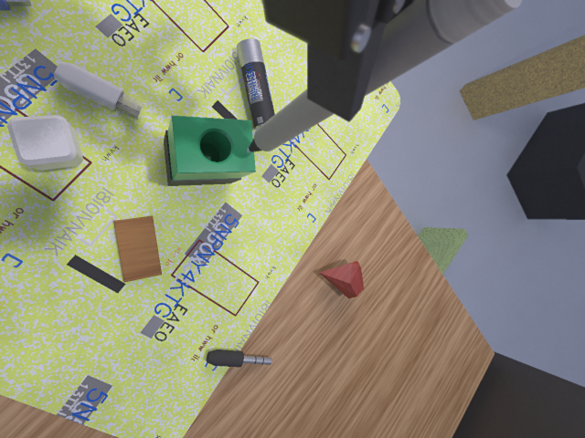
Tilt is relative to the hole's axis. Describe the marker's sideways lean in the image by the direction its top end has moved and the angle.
Right, 3°
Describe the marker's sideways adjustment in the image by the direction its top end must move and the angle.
Left, 3°
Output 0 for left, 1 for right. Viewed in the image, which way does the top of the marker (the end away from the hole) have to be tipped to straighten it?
0
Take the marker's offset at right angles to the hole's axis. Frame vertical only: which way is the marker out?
Toward the bottom
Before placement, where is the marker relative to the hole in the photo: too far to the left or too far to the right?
It's too far to the right.
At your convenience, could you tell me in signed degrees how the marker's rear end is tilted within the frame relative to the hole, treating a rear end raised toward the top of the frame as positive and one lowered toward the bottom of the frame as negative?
+4°
